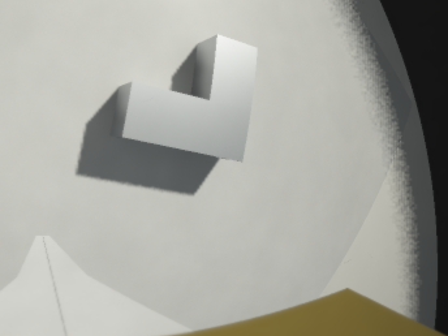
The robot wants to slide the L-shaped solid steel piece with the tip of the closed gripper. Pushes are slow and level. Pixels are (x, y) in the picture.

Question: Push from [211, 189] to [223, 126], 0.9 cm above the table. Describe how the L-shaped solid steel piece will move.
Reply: It slides, and turns counterclockwise by about 25° (seen from above).

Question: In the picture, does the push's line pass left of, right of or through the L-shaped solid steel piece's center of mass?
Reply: Right of it

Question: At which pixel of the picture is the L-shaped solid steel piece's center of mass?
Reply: [196, 107]
